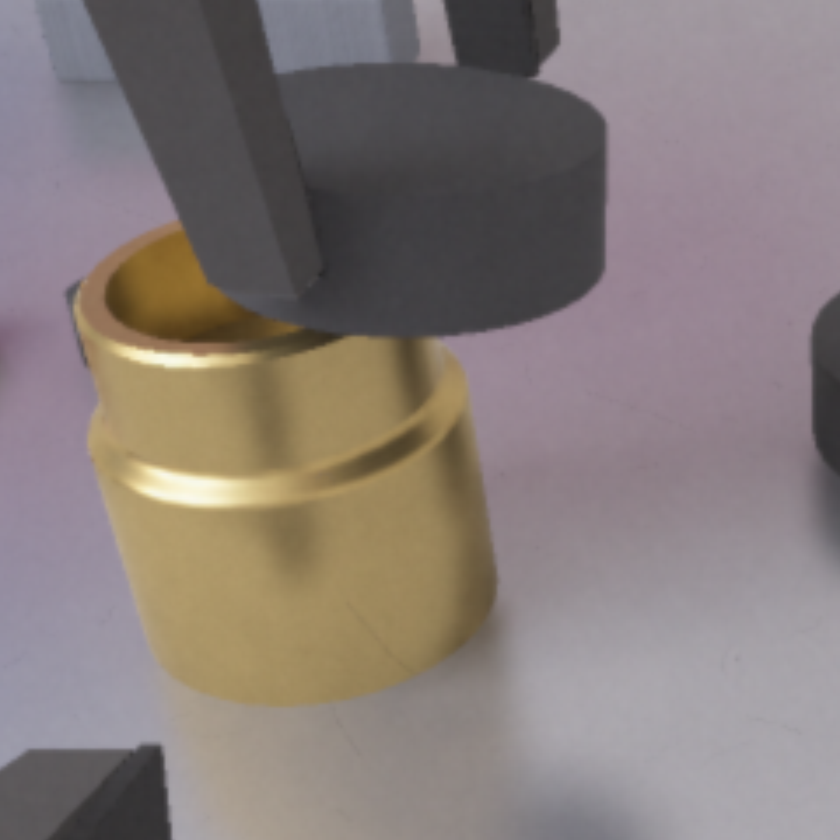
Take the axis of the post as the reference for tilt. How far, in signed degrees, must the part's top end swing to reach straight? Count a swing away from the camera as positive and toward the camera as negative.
-3°

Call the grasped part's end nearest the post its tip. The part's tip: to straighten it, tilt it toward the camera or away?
Away, by 3°.

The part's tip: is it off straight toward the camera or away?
Toward, by 3°.

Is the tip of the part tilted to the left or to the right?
The tip is tilted to the left.

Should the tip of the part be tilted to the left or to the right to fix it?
The tip should be tilted to the right.

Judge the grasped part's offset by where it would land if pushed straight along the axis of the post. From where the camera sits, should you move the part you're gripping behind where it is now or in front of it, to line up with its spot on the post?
Behind

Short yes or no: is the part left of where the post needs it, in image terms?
No
